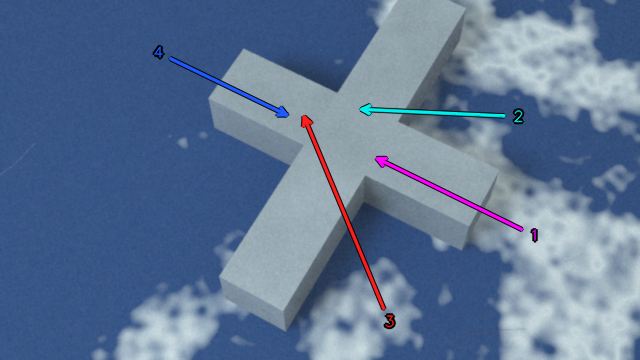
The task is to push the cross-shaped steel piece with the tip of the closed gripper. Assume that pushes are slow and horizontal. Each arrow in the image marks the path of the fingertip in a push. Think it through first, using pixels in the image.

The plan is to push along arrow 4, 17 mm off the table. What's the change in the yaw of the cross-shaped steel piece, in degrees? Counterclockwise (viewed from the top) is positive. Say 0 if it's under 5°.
Center of mass: (350, 147)
Path: (170, 58) to (286, 114)
Looking along the push, its line passes 2 mm right of the center of mass.
That leaves almost no lever to turn it.
Answer: 0
